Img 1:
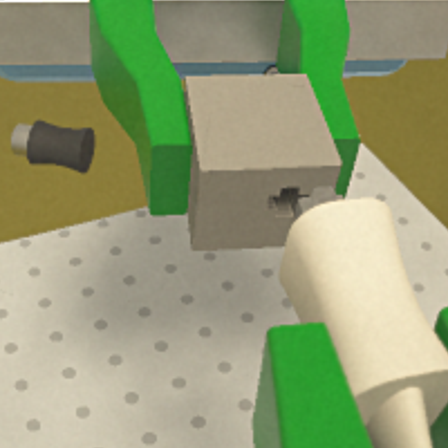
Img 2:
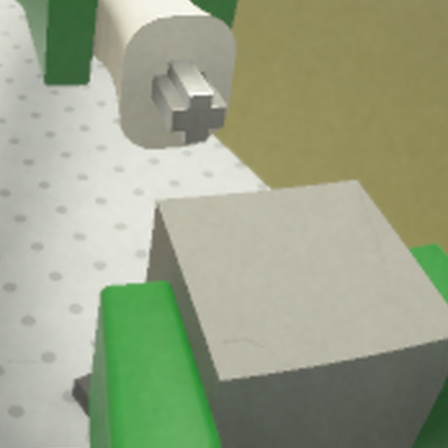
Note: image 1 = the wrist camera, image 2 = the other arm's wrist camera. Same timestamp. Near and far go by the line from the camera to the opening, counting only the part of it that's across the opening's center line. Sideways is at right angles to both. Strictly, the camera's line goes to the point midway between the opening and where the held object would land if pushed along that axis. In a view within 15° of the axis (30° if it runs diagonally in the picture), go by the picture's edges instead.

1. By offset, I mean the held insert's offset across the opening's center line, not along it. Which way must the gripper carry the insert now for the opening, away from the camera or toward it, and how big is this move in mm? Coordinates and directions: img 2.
Away from the camera, 10.2 mm.
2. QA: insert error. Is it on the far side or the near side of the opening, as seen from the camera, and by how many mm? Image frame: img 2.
Near side, 10.2 mm
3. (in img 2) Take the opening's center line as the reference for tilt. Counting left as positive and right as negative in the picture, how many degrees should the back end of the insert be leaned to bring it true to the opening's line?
-2°
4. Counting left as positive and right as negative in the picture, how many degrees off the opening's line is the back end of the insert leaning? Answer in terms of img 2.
2°
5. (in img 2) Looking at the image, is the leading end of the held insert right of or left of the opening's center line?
Right
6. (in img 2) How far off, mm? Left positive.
-4.6 mm
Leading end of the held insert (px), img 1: (318, 203)
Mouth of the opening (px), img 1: (287, 202)
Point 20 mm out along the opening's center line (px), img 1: (312, 295)
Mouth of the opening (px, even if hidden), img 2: (217, 252)
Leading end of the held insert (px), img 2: (198, 119)
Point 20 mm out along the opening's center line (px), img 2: (177, 159)
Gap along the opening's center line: 11.3 mm
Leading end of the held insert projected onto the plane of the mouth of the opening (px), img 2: (226, 171)
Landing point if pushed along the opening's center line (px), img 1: (301, 153)
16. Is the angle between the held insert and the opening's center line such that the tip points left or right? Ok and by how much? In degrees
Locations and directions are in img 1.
Left, 2 deg
